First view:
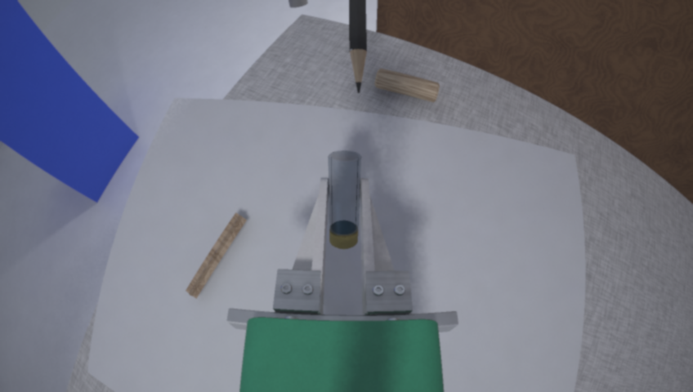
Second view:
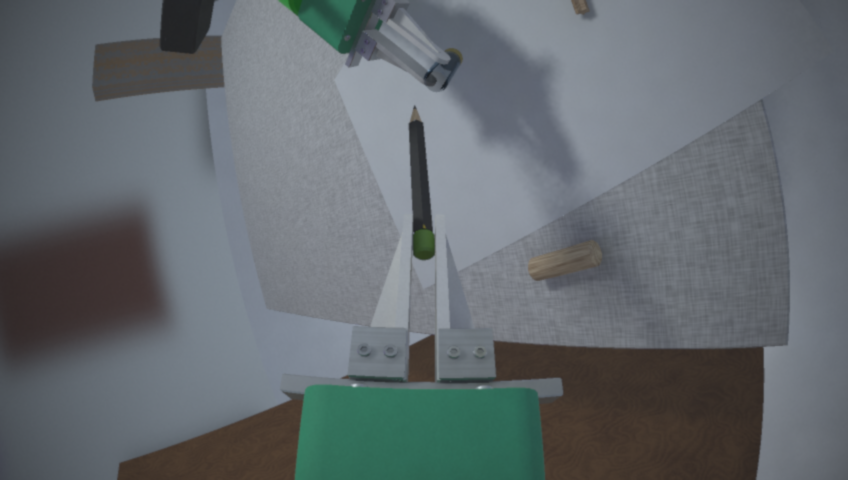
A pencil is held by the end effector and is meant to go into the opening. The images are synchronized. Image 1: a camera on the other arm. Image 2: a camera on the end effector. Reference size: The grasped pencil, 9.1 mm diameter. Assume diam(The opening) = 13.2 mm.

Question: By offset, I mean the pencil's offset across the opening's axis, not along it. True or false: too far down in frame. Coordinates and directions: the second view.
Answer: True
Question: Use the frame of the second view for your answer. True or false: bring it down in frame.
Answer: False
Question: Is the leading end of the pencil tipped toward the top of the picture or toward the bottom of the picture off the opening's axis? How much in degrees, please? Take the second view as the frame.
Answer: up, 8 degrees
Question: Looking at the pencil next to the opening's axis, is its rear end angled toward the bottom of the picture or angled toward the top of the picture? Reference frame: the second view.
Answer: down
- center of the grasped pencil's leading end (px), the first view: x=358, y=93
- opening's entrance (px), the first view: x=344, y=155
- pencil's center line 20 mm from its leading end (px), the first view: x=358, y=51
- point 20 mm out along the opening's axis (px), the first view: x=345, y=115
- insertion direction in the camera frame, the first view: [-0.02, 0.88, 0.48]
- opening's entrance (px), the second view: x=435, y=81
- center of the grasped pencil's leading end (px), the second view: x=414, y=105
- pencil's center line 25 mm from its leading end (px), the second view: x=416, y=132
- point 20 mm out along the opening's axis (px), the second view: x=427, y=92
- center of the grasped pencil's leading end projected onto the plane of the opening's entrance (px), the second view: x=428, y=86
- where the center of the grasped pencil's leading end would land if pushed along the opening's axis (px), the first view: x=356, y=157
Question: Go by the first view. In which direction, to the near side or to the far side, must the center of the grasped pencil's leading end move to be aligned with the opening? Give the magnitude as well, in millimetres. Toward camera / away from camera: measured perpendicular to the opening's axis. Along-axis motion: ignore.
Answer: far side, 2.0 mm
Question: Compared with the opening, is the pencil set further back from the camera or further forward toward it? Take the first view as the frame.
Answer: Further forward
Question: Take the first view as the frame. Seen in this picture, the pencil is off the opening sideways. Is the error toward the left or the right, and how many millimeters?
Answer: Toward the right, 5.7 mm
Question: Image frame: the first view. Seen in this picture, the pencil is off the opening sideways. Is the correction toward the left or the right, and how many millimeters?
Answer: Toward the left, 5.7 mm
